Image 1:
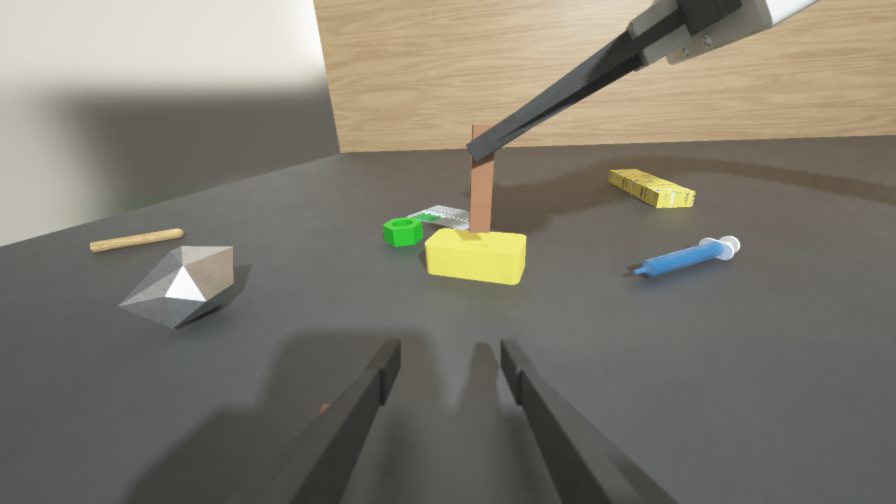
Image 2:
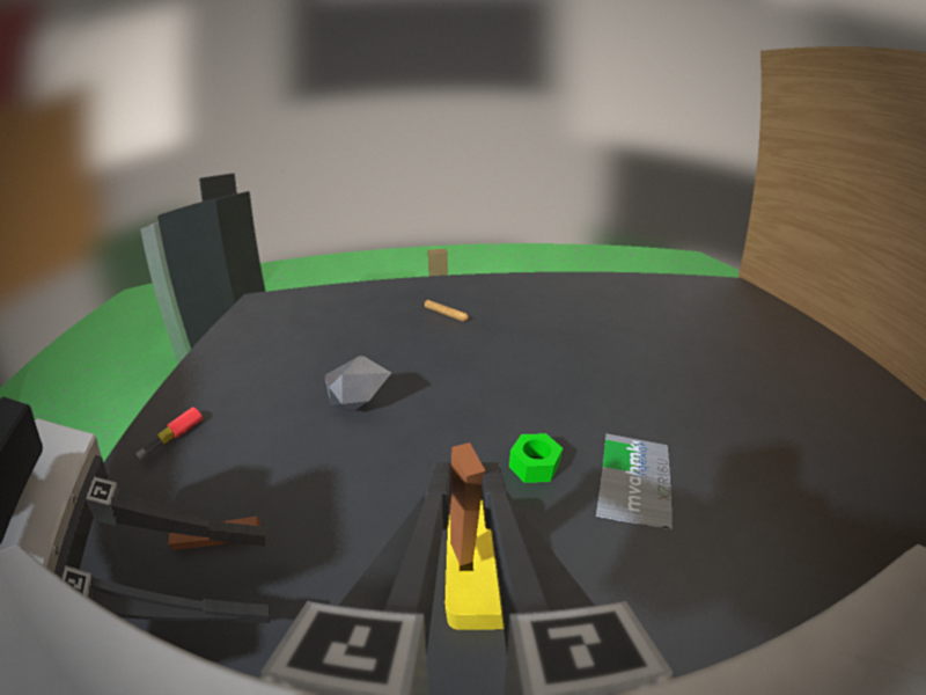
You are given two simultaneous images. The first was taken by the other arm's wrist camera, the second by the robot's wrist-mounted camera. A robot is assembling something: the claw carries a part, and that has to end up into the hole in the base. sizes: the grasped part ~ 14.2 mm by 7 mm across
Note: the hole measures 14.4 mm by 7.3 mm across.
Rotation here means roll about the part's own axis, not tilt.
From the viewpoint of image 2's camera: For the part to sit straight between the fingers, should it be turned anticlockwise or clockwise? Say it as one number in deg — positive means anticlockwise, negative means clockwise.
-21
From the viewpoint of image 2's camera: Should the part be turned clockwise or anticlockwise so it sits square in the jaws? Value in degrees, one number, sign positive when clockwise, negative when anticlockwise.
21
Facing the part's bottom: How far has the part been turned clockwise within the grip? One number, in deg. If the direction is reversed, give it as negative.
21
